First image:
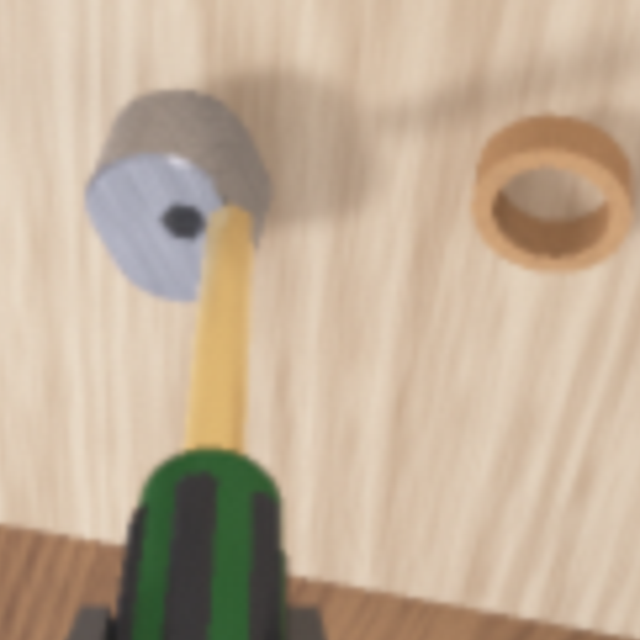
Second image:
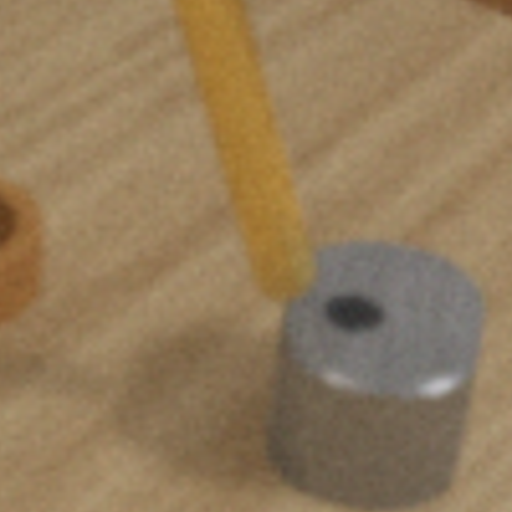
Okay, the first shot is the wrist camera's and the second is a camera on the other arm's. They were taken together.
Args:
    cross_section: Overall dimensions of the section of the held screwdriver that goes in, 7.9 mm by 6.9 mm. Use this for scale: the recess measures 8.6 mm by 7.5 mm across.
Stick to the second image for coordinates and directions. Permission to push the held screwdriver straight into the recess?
Not yet. Swing the held screwdriver's rear end 16° to the right and 12° further from the camera, pivoting on its leading end. Turn it 20° anticlockwise, as seen from its rear end. Move the held screwdriver 9 mm to the right and 1 mm nearer to the camera. Then slide it straight in.
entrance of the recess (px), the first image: x=183, y=222
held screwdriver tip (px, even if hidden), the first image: x=230, y=224
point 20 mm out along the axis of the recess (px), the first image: x=156, y=301
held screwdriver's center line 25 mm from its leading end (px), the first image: x=225, y=287
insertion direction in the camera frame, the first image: [0.17, -0.82, 0.54]
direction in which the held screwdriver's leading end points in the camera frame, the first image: [0.00, -0.63, 0.78]
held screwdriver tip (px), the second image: x=287, y=282
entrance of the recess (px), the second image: x=353, y=313
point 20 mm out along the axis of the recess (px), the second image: x=373, y=180
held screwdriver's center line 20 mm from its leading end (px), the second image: x=255, y=167
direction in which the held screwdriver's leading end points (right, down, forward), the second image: [0.23, 0.66, 0.72]
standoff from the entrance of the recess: 2 mm
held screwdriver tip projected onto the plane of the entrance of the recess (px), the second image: x=285, y=298
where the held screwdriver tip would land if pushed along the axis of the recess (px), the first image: x=233, y=214
